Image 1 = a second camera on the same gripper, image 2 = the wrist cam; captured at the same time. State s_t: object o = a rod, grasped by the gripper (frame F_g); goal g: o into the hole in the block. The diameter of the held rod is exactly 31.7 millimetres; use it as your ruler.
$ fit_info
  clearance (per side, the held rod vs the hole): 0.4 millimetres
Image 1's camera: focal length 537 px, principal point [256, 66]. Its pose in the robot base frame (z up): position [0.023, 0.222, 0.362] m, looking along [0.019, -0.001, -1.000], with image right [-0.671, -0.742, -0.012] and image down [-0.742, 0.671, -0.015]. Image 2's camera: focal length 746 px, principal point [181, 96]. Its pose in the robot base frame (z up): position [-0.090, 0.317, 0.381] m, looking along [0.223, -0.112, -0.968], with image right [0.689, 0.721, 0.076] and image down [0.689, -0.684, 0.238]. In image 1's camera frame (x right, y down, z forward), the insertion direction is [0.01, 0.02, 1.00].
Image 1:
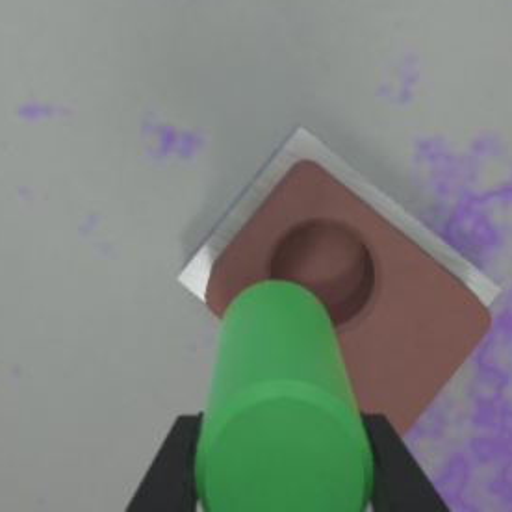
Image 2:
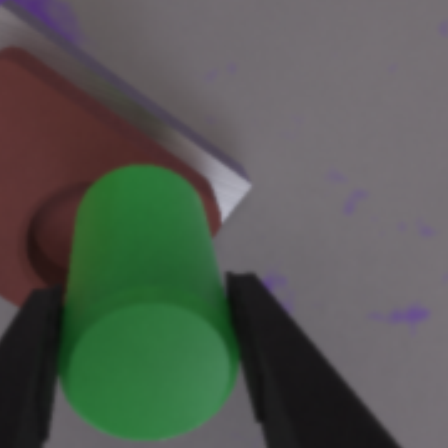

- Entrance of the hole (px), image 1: [322, 277]
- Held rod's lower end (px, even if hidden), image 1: [276, 335]
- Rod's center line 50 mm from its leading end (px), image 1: [282, 450]
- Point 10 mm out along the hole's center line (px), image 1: [326, 290]
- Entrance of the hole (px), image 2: [86, 246]
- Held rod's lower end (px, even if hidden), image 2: [141, 221]
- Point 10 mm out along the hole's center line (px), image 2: [84, 264]
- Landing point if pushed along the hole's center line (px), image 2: [139, 202]
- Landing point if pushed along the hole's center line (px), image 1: [274, 315]
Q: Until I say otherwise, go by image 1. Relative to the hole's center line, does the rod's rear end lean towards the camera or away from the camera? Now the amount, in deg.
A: Towards, 3°
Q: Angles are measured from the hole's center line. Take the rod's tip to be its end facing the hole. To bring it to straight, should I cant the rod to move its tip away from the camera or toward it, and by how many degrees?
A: Tip toward the camera, 3°
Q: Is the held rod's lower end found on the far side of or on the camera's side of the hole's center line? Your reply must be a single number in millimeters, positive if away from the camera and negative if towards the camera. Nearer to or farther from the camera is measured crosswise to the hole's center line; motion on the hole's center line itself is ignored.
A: 9.2
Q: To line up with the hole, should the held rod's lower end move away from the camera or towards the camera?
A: Towards
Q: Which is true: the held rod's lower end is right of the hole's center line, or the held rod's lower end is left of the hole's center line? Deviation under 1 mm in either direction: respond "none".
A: Left
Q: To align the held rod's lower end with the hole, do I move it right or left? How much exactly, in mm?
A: Right, 16.3 mm
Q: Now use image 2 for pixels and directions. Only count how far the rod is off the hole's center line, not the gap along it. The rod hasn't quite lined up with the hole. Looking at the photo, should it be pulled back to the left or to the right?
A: It should be pulled back to the left.
